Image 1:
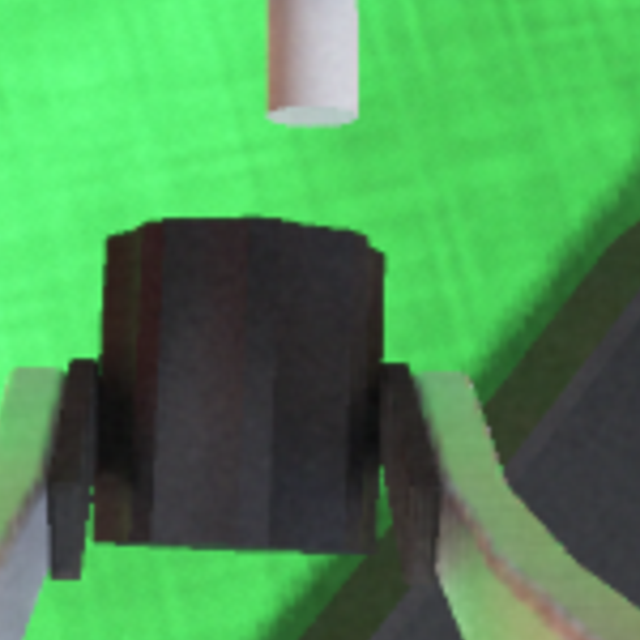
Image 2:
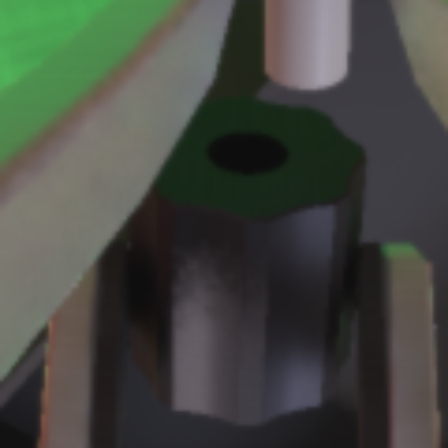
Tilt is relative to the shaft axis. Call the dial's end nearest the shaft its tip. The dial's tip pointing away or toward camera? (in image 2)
away
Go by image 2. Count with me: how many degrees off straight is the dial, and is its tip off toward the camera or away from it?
2 degrees, away from the camera.
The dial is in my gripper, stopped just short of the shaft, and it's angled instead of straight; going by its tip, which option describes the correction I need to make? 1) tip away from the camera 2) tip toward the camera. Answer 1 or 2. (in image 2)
2
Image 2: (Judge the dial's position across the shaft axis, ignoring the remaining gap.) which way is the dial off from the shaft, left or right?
left
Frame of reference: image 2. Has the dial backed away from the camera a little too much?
Yes
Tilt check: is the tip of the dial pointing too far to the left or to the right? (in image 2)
right
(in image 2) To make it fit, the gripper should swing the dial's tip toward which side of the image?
Left
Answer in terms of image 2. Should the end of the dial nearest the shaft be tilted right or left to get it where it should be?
left
